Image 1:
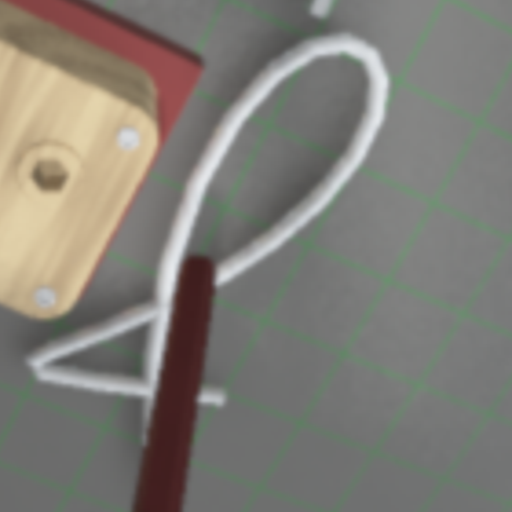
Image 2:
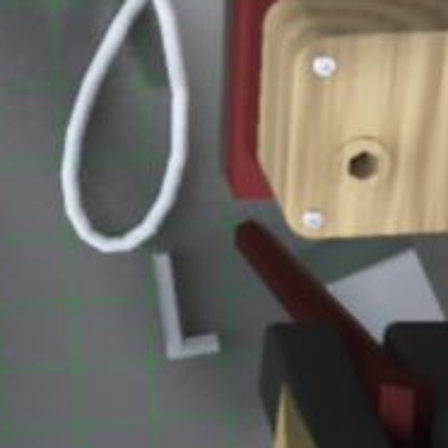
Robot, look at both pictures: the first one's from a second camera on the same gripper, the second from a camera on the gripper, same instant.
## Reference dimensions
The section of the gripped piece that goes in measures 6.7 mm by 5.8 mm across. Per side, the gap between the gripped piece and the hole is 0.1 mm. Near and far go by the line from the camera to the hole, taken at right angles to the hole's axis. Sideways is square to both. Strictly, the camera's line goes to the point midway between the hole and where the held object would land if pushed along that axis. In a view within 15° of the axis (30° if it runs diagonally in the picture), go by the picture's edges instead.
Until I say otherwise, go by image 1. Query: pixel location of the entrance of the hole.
(49, 175)
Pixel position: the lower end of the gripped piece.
(198, 267)
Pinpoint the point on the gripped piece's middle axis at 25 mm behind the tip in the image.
(180, 374)
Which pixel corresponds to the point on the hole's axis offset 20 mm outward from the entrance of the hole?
(40, 218)
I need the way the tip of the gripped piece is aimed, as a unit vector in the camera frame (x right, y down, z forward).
[0.14, -0.56, 0.82]
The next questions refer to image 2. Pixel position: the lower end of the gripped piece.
(249, 235)
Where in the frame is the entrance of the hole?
(363, 165)
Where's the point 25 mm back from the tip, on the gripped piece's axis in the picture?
(282, 272)
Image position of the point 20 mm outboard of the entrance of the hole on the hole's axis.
(396, 215)
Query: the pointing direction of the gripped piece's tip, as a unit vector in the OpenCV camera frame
[-0.05, -0.10, 0.99]
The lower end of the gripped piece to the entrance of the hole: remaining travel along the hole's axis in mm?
19 mm
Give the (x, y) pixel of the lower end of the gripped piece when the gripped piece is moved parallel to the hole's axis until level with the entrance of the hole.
(231, 187)
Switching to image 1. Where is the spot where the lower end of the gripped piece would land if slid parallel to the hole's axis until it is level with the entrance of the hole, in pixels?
(194, 223)
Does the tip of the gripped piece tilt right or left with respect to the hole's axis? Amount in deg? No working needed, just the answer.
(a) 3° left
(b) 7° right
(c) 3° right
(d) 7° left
b
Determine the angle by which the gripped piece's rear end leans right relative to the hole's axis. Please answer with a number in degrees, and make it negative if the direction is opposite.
-7
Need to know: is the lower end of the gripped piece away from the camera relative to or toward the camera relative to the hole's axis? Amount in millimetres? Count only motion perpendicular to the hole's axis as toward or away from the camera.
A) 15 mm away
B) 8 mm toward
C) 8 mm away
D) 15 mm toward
C
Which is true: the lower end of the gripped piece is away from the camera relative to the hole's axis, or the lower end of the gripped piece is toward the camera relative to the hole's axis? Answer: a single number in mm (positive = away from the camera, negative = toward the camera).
8
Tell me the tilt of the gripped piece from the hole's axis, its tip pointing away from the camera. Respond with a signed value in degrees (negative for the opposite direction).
-16
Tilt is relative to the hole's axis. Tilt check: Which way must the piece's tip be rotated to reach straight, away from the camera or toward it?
The tip must be rotated 16° away from the camera.
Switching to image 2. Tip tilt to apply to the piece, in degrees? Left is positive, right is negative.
-8°
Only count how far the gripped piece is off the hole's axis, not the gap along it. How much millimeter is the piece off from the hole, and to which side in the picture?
25 mm to the left
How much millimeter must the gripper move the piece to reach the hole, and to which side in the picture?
25 mm to the right
